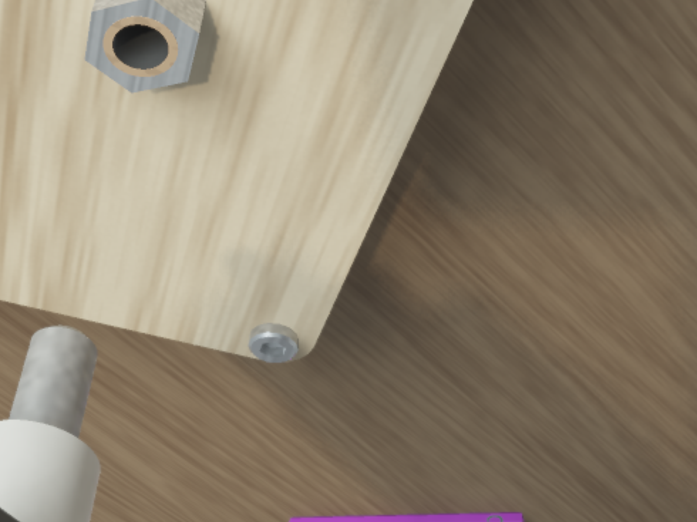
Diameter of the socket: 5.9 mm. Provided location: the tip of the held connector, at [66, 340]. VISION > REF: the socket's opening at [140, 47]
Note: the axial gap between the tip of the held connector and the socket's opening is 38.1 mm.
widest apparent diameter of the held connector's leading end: 47 px
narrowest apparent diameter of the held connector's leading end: 27 px
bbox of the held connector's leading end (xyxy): [43, 325, 89, 354]
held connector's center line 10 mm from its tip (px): [39, 445]
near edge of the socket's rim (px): [146, 25]
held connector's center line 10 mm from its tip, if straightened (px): [39, 445]
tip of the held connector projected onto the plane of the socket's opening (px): [141, 46]
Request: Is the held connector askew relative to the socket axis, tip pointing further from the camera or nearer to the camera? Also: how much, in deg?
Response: 0°
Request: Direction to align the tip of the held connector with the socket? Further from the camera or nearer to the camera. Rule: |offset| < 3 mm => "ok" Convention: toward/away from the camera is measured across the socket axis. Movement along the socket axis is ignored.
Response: ok
